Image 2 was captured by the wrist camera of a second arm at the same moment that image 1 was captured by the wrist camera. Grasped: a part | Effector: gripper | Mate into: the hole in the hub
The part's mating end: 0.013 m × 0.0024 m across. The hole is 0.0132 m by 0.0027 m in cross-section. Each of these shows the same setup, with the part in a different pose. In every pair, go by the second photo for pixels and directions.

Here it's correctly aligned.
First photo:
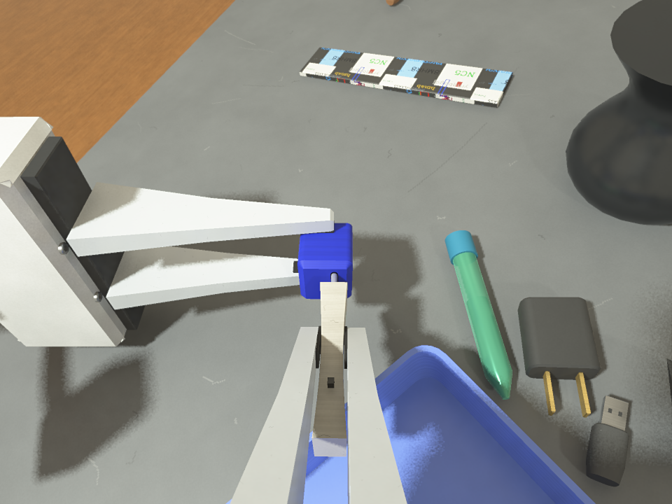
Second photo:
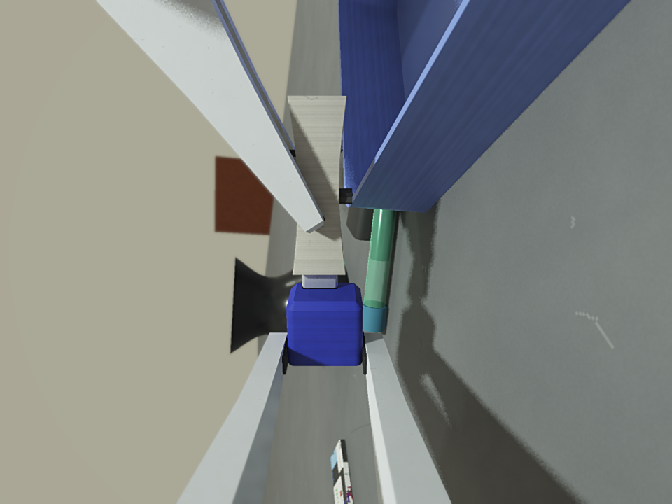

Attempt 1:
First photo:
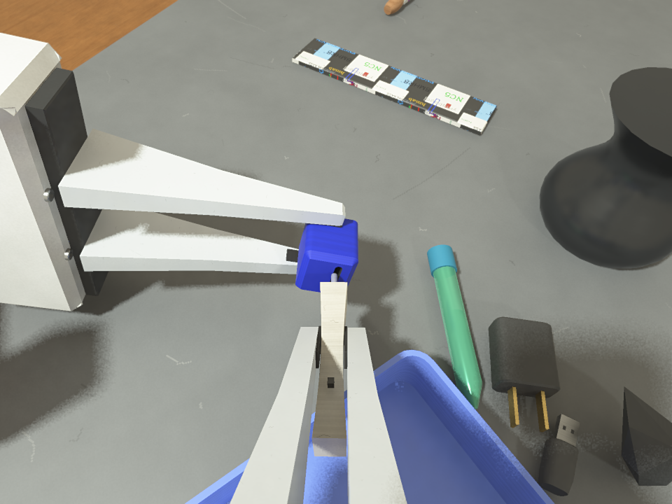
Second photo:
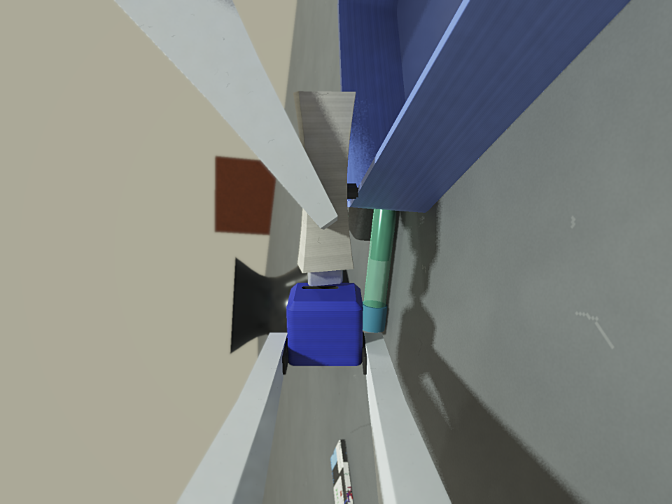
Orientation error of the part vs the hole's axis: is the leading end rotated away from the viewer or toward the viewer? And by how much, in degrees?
0 degrees

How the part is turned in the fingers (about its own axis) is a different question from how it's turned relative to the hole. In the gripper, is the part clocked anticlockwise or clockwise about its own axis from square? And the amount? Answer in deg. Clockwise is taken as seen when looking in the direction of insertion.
0 degrees

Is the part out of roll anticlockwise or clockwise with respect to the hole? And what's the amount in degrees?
14 degrees anticlockwise

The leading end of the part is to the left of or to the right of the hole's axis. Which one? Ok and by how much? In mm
2.0 mm right

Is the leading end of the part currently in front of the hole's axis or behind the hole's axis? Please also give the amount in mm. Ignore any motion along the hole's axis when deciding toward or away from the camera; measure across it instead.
0.1 mm in front

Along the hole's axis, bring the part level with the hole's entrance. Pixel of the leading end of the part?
(325, 287)

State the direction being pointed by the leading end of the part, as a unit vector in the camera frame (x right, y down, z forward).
[0.00, 0.96, 0.29]
